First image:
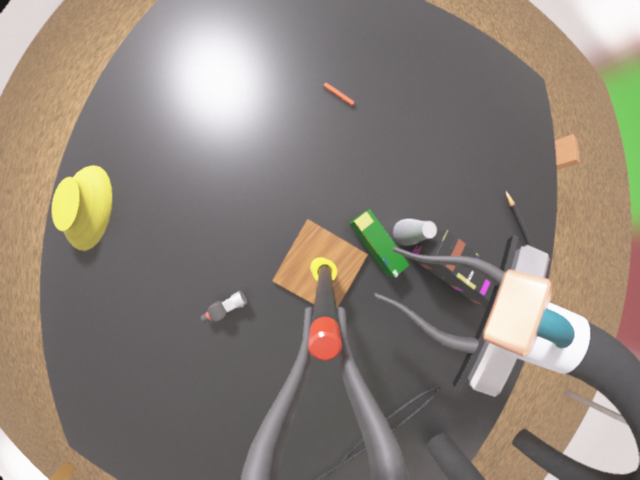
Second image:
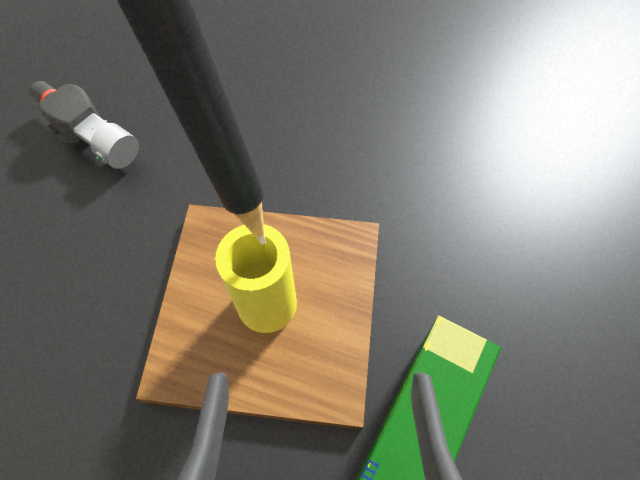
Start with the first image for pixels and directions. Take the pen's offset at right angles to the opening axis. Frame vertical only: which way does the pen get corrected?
Toward the bottom
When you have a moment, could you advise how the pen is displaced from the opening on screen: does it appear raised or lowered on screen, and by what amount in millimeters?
Raised, 4 mm
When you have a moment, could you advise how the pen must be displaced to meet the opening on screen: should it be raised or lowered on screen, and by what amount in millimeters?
Lowered, 4 mm
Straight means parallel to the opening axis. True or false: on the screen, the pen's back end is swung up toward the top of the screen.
False
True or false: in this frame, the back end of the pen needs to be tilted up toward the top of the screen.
True
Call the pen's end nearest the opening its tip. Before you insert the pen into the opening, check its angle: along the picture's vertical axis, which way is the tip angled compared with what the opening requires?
Up
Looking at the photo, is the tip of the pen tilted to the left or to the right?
To the right.
